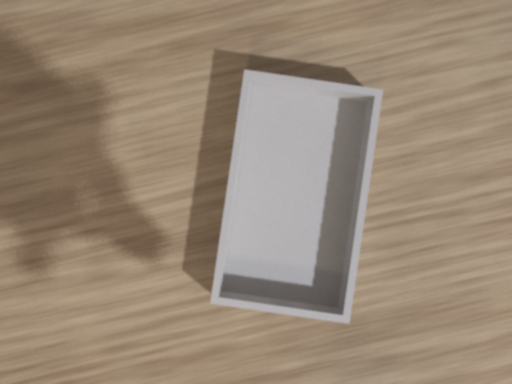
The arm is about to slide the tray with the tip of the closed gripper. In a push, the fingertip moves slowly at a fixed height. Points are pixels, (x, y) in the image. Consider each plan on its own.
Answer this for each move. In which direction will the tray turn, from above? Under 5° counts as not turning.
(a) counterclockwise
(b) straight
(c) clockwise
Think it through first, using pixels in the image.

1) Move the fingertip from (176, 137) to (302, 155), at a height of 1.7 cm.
Center of mass: (294, 196)
Looking along the push, its line passes 2.3 cm left of the center of mass.
Pushing on the left turns it clockwise.
Answer: c

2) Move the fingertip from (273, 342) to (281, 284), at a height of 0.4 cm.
Center of mass: (294, 196)
The line of the push goes through the center of mass.
That leaves almost no lever to turn it.
Answer: b
